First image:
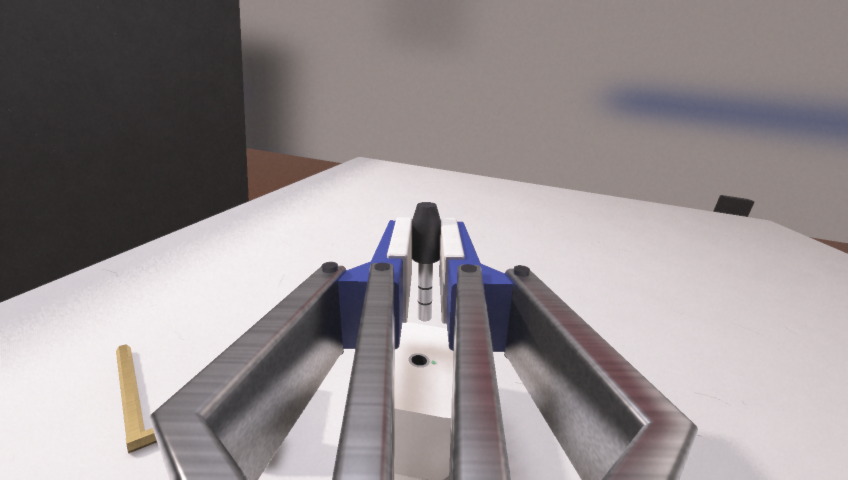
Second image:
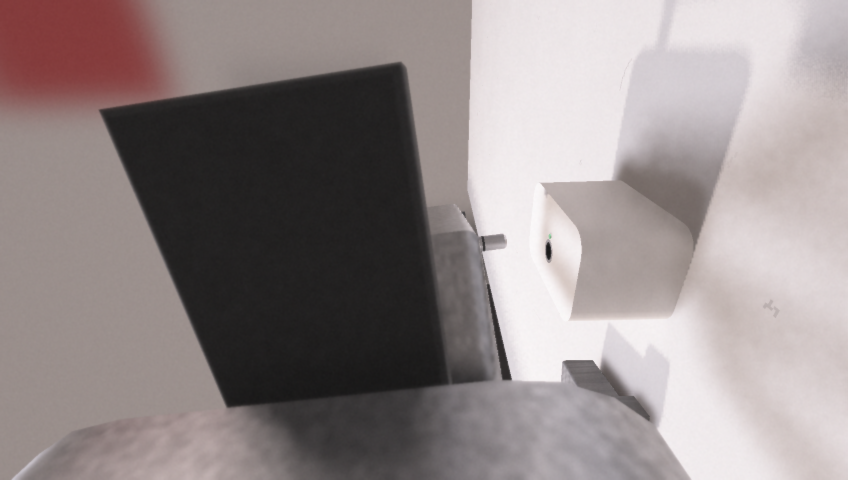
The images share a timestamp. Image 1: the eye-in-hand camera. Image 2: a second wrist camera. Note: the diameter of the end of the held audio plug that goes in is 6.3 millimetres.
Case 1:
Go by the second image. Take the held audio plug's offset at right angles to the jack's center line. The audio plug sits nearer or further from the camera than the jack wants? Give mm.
Further, 10 mm.
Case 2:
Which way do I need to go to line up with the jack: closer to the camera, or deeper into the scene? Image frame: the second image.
Closer to the camera.
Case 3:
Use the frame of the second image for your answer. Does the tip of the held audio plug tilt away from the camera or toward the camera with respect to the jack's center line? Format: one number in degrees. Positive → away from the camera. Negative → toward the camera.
-2.3
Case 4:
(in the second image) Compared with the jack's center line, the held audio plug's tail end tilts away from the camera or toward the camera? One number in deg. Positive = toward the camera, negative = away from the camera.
-2.3
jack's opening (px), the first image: [419, 360]
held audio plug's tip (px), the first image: [424, 319]
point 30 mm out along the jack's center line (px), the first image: [427, 300]
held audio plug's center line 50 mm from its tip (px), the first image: [426, 212]
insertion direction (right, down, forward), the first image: [-0.12, 0.92, 0.36]
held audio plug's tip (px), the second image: [506, 240]
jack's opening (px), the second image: [548, 251]
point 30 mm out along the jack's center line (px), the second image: [470, 253]
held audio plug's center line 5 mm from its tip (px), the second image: [493, 242]
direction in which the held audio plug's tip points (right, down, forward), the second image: [0.99, -0.13, -0.06]
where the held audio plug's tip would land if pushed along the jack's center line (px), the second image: [541, 239]
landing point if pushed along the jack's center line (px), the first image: [420, 345]
